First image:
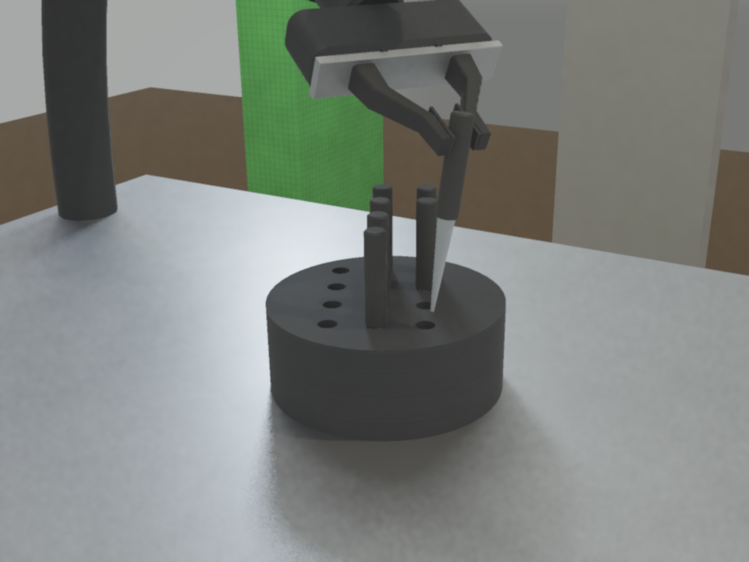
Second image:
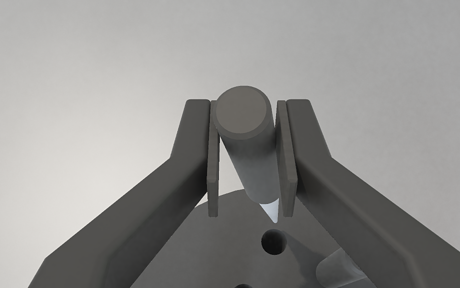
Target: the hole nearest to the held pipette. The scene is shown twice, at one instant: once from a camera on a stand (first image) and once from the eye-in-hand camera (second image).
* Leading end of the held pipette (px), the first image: (432, 311)
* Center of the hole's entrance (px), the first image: (425, 325)
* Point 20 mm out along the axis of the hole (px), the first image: (425, 292)
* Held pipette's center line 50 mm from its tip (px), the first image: (445, 223)
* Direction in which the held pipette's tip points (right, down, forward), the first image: [-0.13, 0.94, 0.31]
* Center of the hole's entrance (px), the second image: (274, 241)
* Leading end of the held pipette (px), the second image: (275, 220)
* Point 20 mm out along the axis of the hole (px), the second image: (278, 233)
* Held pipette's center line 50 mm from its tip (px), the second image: (265, 188)
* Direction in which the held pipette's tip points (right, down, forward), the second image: [0.16, 0.37, 0.92]
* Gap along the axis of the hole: 1.1 cm
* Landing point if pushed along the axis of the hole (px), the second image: (273, 226)
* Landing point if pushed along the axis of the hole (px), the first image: (431, 329)
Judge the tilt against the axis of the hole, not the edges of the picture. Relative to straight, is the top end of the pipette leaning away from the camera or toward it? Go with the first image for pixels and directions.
It leans 5 degrees away from the camera.
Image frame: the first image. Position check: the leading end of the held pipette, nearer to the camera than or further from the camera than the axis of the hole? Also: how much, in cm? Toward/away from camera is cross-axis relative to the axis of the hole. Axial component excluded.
Nearer, 0.6 cm
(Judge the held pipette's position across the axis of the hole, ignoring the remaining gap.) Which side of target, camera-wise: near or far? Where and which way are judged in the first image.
Near.
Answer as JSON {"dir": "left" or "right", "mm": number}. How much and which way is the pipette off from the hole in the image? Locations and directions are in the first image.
{"dir": "right", "mm": 4}
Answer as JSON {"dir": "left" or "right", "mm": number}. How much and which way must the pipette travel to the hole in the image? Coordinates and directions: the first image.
{"dir": "left", "mm": 4}
